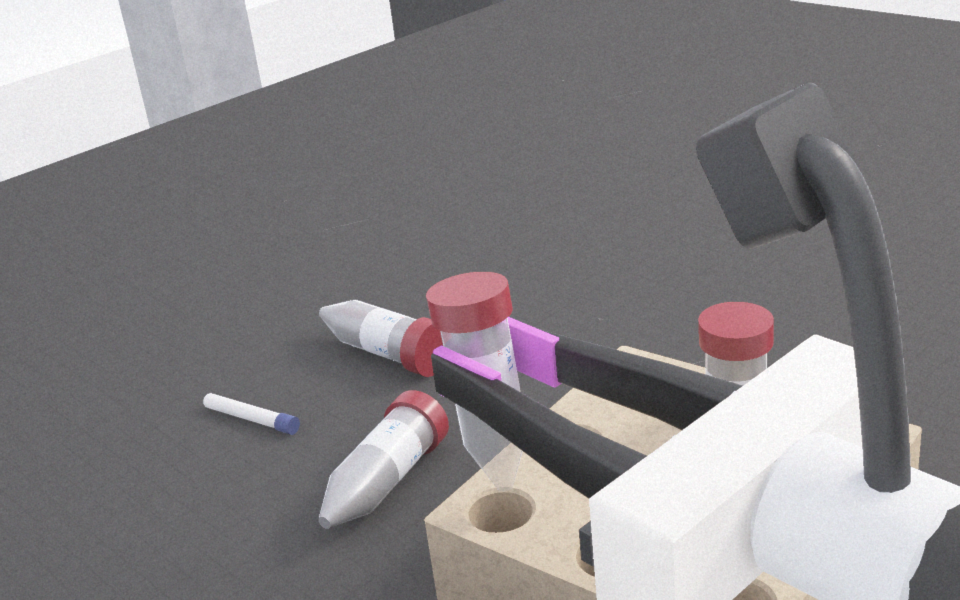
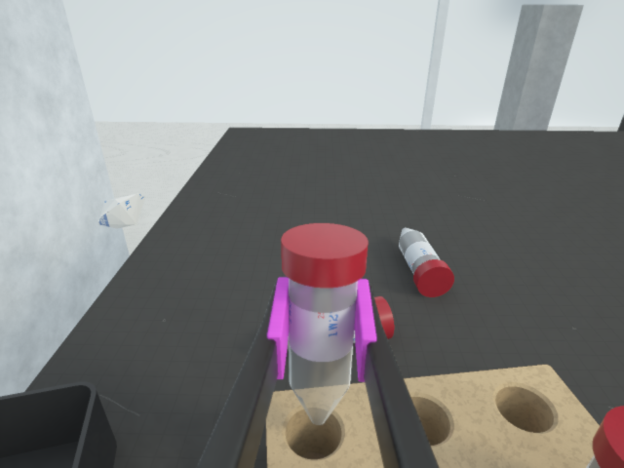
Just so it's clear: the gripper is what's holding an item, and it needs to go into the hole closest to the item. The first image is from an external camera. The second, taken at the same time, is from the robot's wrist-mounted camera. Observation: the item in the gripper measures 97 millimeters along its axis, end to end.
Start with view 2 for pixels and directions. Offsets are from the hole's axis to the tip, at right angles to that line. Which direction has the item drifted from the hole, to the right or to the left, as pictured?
It has drifted to the right.

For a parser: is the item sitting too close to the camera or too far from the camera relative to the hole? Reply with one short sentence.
It is too close to the camera.

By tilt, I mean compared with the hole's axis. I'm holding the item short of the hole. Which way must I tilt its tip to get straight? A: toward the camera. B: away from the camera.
B

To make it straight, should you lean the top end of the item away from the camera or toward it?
toward

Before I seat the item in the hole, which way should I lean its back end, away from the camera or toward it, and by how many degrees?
Toward the camera, by 6 degrees.
